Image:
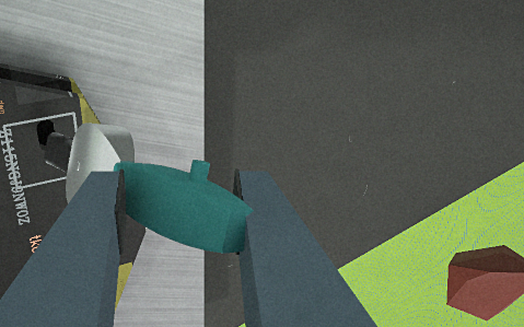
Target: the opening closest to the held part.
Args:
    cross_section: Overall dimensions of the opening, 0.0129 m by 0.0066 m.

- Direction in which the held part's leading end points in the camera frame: [-0.67, -0.22, 0.71]

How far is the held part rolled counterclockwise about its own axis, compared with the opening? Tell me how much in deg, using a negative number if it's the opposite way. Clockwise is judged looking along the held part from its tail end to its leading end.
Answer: -23.7

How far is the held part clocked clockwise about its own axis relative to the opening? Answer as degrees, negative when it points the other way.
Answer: 23.7
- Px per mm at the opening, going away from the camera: 2.4
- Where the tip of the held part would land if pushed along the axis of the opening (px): (46, 131)
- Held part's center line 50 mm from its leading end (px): (143, 188)

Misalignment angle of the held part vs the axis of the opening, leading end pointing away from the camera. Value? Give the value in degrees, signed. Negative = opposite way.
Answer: 6.2

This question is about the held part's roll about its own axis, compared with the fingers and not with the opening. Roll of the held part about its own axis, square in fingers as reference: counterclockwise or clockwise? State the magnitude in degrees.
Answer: Clockwise, 15.5°

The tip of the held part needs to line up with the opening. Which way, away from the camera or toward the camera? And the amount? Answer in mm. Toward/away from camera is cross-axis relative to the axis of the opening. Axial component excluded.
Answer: Away, 1.7 mm
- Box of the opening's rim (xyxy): [36, 120, 57, 151]

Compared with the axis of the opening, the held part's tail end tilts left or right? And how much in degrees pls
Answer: Right, 22.9°

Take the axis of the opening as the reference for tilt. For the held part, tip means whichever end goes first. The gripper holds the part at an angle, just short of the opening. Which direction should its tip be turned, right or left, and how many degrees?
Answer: Right, 22.9 degrees

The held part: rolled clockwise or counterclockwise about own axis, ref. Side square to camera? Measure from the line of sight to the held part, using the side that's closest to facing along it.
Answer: Counterclockwise
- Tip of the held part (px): (52, 147)
